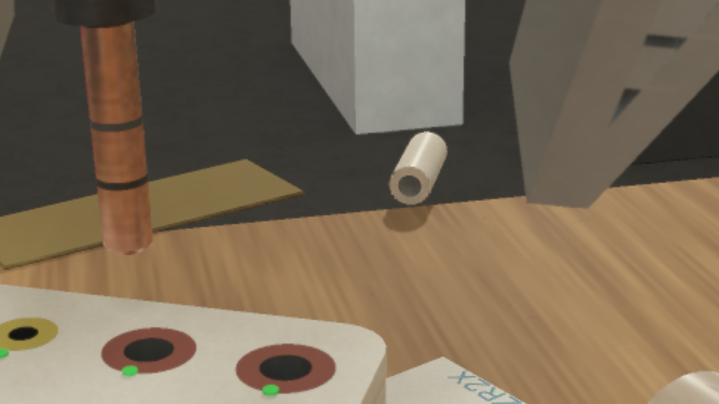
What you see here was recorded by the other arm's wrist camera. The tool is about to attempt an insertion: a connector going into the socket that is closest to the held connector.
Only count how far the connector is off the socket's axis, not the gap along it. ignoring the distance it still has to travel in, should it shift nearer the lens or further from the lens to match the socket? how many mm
further from the lens, 1.4 mm
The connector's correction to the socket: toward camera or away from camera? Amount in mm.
Away from camera, 1.4 mm.
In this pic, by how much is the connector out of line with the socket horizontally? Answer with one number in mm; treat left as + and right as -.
+1.4 mm
